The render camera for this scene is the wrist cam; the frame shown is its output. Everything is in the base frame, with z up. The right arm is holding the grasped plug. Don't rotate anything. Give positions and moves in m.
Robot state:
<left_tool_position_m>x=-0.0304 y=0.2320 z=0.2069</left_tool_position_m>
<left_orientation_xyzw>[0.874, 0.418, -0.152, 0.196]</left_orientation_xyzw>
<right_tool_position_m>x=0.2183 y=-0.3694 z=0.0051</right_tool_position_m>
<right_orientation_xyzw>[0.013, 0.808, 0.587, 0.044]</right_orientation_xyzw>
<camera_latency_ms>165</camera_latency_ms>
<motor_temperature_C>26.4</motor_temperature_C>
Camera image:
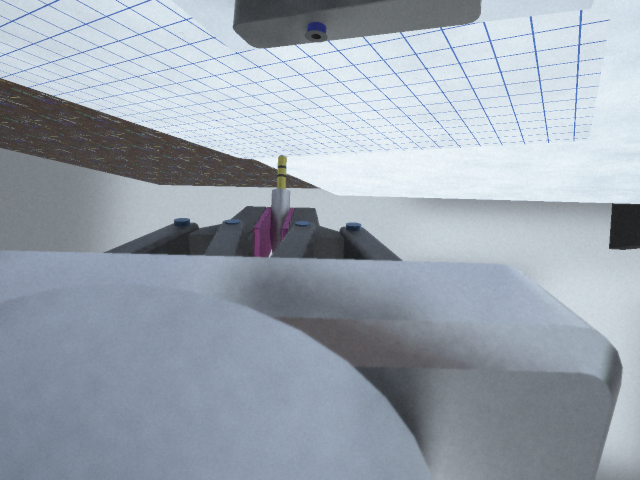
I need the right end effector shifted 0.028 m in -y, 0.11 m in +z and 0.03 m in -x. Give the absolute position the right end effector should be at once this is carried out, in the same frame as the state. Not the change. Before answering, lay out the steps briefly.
Now at x=0.2183 y=-0.3694 z=0.0051
Move by x=-0.0300 y=-0.0280 z=0.1100
x: 0.2183 - 0.0300 = 0.1883
y: -0.3694 - 0.0280 = -0.3974
z: 0.0051 + 0.1100 = 0.1151
Answer: x=0.1883 y=-0.3974 z=0.1151
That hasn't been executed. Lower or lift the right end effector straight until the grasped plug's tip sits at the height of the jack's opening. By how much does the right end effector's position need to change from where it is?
x=0.0000 y=0.0000 z=-0.0435
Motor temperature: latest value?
26.4 C
